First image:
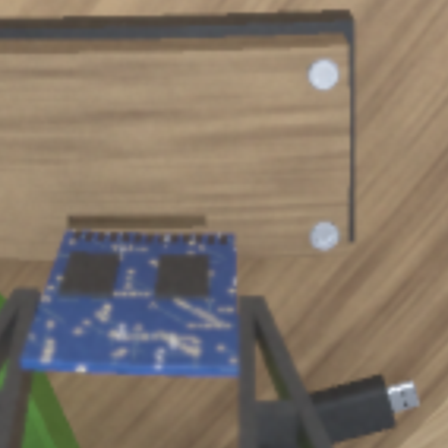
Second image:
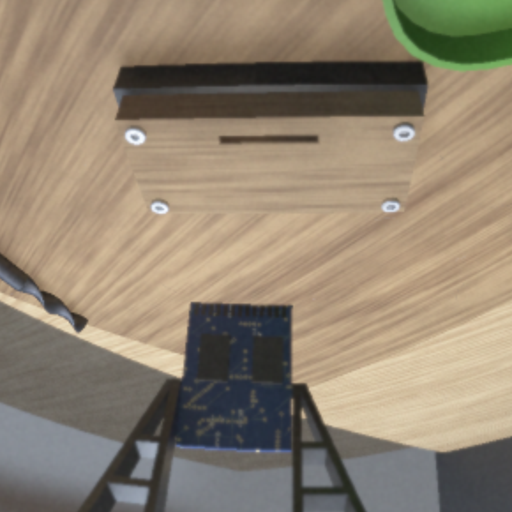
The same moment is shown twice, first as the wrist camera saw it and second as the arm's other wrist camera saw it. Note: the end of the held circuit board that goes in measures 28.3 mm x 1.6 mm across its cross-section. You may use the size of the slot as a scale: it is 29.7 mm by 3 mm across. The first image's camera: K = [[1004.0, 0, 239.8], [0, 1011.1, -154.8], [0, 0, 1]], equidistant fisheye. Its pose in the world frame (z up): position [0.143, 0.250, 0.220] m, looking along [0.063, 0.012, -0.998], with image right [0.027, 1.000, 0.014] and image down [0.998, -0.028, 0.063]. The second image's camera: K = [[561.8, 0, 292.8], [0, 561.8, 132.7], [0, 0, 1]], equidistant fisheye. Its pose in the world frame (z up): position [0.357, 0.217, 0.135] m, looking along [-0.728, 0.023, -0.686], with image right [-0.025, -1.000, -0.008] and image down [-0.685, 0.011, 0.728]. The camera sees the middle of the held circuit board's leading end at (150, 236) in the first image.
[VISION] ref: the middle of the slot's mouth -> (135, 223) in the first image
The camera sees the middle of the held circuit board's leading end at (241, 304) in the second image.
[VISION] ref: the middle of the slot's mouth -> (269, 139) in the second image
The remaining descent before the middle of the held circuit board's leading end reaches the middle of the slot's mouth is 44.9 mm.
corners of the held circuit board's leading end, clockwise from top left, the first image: (65, 229), (235, 233), (235, 242), (66, 238)
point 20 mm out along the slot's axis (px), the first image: (127, 265)
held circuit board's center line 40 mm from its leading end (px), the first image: (129, 366)
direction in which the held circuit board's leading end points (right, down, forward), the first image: [-0.01, -0.06, 1.00]
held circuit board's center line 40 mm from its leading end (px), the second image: (233, 446)
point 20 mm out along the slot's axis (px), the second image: (266, 193)
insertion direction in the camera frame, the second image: [0.01, -0.73, 0.69]
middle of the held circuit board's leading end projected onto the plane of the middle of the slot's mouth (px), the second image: (249, 178)
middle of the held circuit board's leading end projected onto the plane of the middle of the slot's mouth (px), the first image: (165, 143)
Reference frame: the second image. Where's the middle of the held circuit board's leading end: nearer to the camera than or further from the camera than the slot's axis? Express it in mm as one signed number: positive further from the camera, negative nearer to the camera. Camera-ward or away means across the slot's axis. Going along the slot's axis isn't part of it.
19.0
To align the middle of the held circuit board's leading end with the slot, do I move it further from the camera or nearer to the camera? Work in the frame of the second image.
nearer
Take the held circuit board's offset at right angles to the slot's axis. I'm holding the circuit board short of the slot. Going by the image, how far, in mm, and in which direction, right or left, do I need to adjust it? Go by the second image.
5.1 mm, right
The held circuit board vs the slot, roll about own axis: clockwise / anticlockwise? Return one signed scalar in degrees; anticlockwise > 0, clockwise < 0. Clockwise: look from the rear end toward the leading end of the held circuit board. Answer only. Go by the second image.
-2
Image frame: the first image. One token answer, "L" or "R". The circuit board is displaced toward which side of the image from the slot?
R
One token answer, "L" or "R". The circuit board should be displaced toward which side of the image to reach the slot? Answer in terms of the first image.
L
